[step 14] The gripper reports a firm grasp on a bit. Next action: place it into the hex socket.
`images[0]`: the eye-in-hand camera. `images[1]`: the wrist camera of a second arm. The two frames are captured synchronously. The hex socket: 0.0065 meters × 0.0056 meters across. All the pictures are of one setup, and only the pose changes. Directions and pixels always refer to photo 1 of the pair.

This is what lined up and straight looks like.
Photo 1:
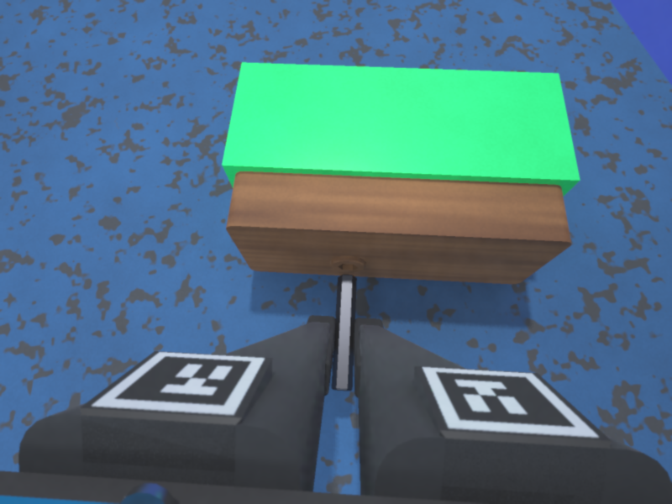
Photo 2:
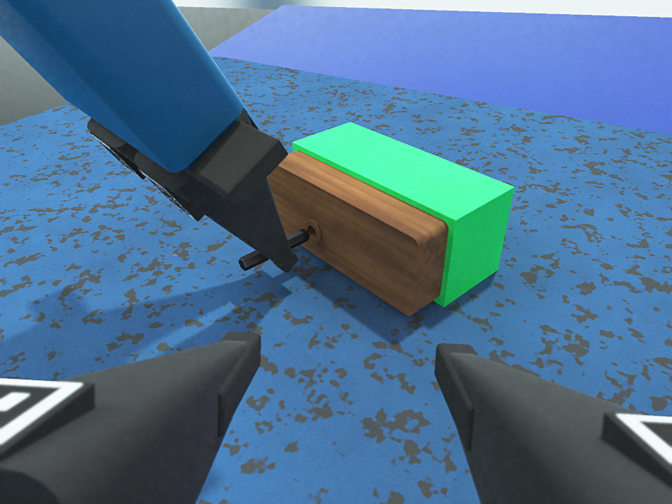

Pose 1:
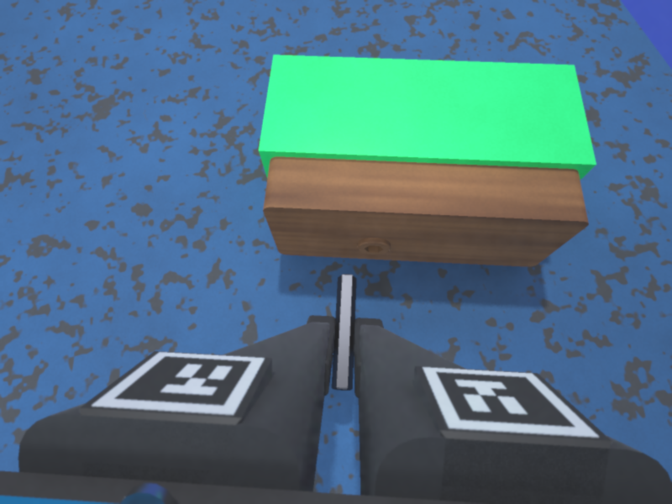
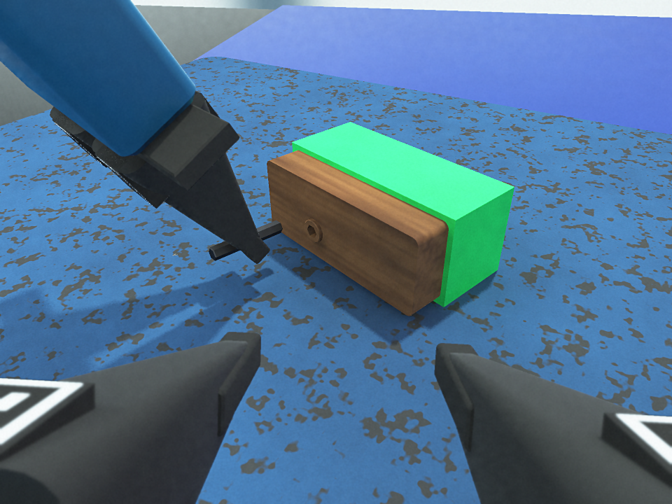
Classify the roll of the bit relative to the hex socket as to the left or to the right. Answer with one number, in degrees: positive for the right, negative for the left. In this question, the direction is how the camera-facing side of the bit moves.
0

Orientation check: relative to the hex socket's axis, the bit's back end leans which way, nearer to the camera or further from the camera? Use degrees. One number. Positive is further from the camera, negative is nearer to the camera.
-2

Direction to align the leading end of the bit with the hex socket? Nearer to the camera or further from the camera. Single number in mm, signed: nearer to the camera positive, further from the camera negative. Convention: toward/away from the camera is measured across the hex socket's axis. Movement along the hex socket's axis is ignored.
-4.1

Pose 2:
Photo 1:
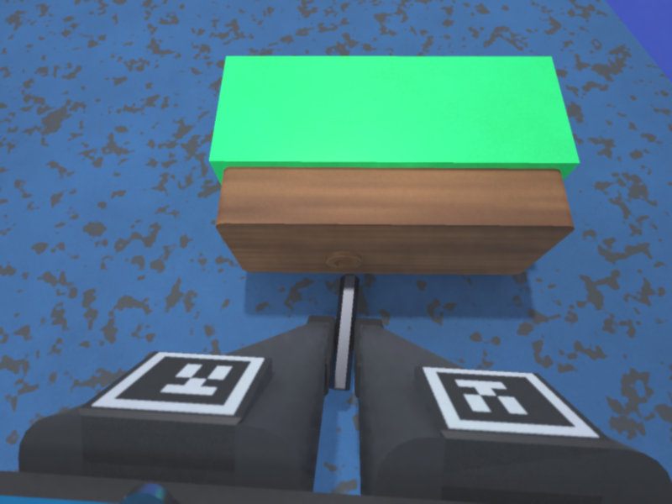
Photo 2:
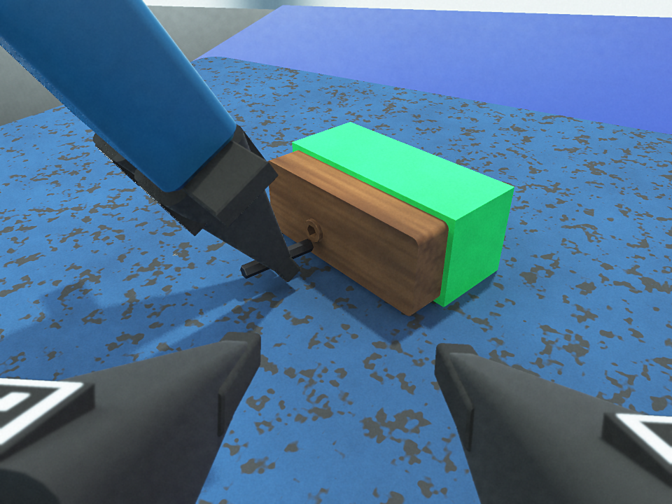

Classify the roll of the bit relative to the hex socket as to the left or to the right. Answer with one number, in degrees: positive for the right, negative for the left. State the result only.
0

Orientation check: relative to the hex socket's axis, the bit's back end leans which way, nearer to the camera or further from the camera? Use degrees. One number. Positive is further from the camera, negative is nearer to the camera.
0

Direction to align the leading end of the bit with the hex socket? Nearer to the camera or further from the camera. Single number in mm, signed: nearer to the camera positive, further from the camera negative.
4.8

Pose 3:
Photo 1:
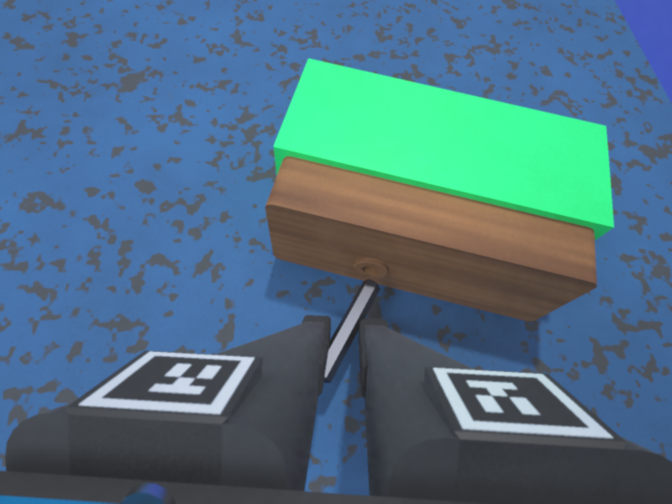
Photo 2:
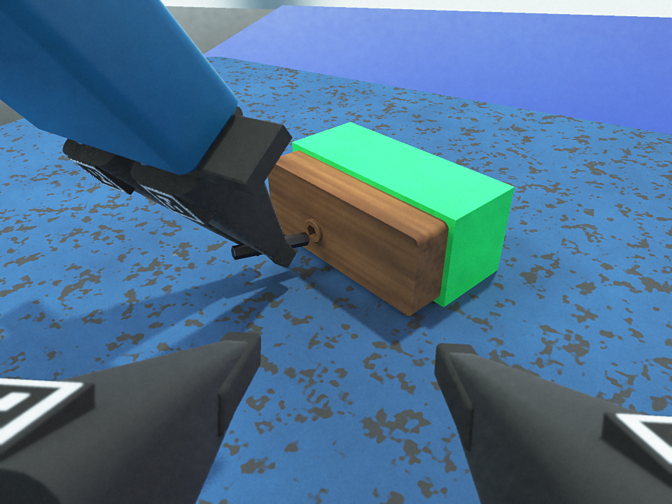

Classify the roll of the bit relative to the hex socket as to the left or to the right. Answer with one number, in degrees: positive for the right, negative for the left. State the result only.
-4

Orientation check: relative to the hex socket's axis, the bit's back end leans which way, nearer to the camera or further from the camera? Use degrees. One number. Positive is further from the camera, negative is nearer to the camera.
-6

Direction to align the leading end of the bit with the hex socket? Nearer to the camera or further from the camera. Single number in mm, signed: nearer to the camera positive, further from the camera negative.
1.3
